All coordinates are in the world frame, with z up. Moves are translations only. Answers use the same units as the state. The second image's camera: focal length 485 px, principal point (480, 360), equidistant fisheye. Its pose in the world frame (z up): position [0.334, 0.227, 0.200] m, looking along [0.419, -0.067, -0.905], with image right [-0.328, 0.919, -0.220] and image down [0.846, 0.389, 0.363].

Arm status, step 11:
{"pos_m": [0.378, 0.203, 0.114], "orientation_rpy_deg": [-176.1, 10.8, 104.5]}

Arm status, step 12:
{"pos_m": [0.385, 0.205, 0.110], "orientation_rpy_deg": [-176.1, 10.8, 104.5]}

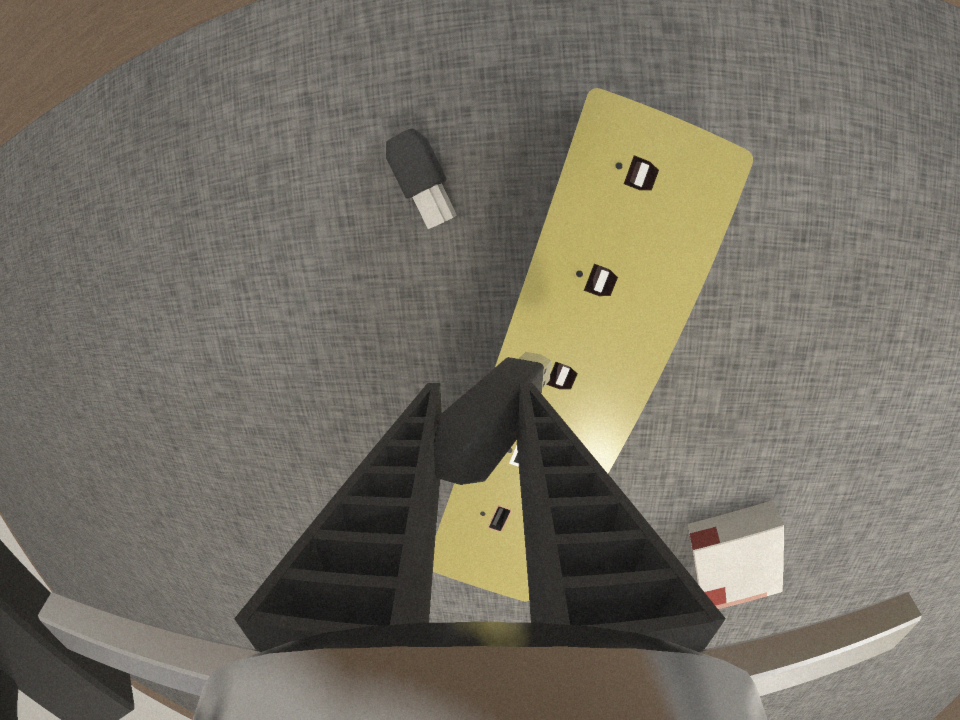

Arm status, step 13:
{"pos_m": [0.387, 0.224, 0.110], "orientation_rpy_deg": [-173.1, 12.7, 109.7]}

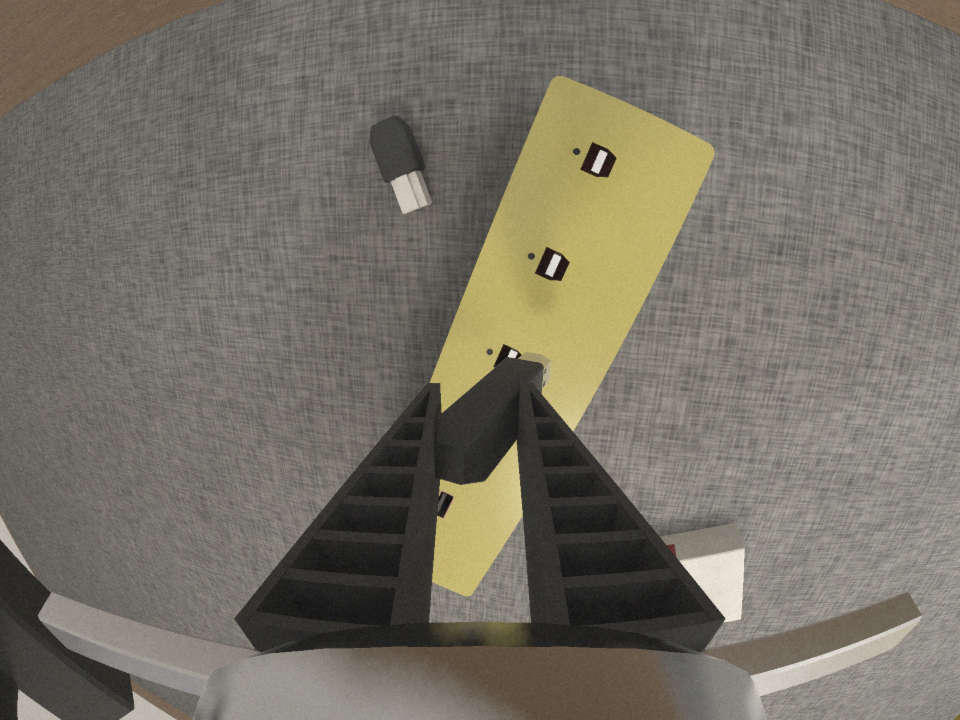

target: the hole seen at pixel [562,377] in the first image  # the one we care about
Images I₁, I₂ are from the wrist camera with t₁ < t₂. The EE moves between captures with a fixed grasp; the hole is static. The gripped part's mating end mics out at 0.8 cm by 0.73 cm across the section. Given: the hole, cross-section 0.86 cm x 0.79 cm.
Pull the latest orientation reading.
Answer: [-173.1, 12.7, 109.7]

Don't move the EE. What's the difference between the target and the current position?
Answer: [0.000, 0.000, 0.000]
